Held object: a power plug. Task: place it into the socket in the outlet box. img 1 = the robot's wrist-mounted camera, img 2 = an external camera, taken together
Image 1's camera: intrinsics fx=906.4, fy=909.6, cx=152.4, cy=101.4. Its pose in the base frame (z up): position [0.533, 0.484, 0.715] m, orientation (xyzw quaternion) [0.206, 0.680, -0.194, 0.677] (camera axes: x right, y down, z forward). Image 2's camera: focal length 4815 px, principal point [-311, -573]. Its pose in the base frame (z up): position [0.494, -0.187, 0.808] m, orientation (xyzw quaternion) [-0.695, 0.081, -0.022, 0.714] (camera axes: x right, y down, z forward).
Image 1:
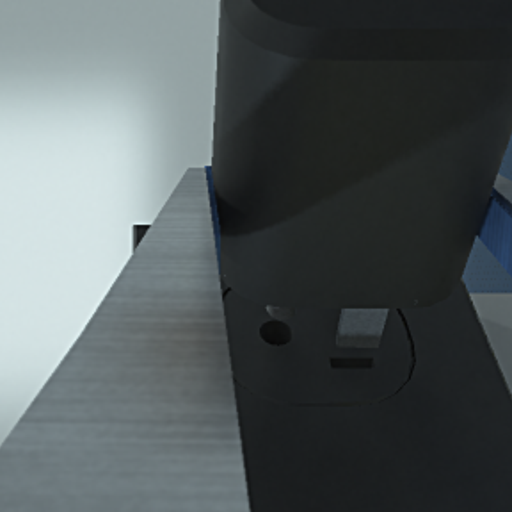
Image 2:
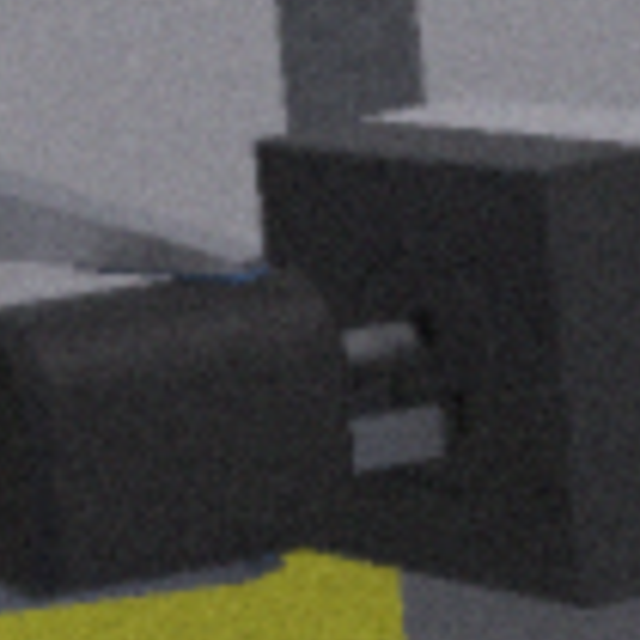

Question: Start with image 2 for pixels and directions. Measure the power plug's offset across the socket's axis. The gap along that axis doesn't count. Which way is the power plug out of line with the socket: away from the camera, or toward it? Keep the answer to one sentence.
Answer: It is out of line toward the camera.
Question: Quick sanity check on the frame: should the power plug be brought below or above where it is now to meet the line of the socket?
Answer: Above
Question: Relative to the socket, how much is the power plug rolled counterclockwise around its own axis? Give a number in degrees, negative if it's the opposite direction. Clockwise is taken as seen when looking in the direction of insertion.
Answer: -2
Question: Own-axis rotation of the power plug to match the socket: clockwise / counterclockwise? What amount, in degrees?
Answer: counterclockwise, 2 degrees
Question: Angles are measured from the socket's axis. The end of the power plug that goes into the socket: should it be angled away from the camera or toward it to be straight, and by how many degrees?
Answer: Away from the camera, 8°
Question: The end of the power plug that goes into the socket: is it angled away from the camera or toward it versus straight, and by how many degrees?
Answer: Toward the camera, 8°
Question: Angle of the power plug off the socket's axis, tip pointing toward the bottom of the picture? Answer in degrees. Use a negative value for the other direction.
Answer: +2
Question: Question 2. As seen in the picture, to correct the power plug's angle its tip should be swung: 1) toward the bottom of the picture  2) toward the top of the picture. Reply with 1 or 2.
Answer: 2
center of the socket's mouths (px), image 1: [312, 332]
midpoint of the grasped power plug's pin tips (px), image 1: [318, 309]
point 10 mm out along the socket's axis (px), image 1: [318, 286]
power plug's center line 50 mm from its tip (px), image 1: [364, 64]
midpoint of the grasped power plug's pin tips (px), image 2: [411, 383]
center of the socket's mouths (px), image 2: [425, 372]
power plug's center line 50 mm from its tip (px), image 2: [81, 441]
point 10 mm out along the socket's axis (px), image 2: [367, 384]
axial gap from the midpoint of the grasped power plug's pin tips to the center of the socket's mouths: 3.6 mm
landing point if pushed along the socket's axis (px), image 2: [432, 378]
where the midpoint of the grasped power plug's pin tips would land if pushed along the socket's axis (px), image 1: [315, 325]
